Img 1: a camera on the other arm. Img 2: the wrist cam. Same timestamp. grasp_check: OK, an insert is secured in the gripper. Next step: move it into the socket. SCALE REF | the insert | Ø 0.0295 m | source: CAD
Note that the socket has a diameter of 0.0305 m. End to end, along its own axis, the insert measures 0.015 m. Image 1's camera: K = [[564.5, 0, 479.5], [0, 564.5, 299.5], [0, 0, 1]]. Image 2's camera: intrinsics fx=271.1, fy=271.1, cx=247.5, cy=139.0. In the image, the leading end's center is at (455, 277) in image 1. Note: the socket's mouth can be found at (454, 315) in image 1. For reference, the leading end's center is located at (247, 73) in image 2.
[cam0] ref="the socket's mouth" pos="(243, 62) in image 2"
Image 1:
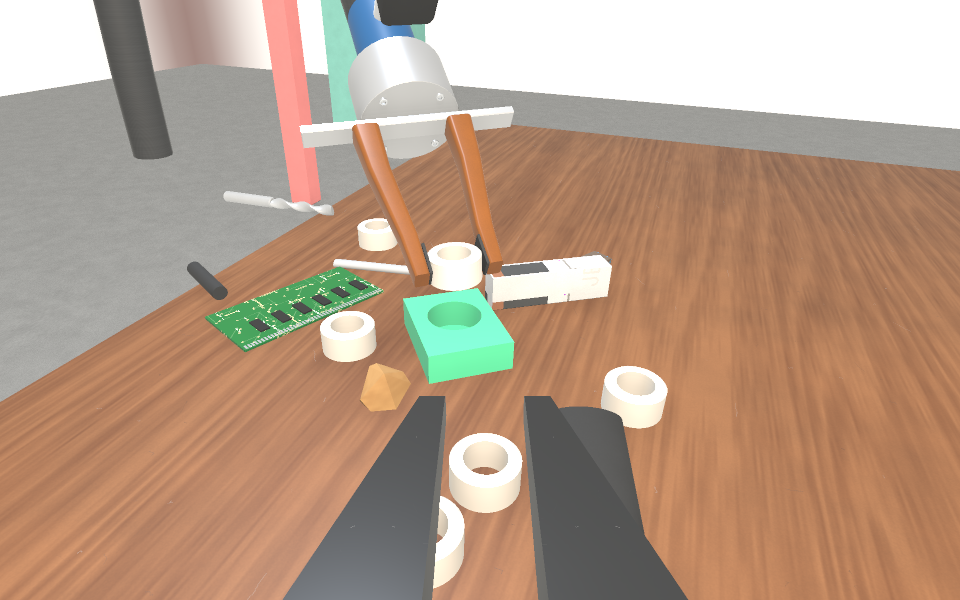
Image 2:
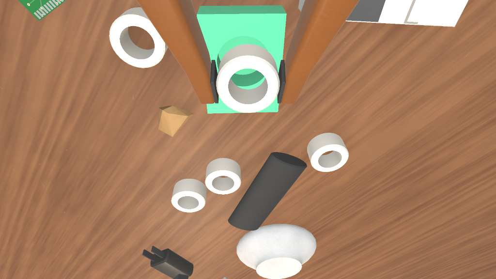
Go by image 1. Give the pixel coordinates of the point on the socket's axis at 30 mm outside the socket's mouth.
(454, 267)

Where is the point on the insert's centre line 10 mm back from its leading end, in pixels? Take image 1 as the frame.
(454, 261)

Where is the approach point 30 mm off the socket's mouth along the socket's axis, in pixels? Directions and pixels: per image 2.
(245, 87)

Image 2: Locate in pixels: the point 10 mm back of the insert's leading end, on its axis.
(247, 82)

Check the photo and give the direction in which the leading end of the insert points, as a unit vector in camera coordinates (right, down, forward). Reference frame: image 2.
[0.00, -0.63, 0.78]

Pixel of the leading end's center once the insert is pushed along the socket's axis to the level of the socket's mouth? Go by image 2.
(246, 56)

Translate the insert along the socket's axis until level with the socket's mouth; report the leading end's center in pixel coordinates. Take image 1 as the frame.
(455, 311)

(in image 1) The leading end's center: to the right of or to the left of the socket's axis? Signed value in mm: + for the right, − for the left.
0.5

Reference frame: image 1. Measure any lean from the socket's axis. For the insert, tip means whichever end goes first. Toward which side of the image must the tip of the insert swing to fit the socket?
Left

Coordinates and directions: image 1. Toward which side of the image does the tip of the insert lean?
Right

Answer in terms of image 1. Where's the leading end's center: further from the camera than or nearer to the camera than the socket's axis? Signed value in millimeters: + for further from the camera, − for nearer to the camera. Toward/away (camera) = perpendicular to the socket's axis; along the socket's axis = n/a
4.1

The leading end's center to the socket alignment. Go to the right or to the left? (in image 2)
Left
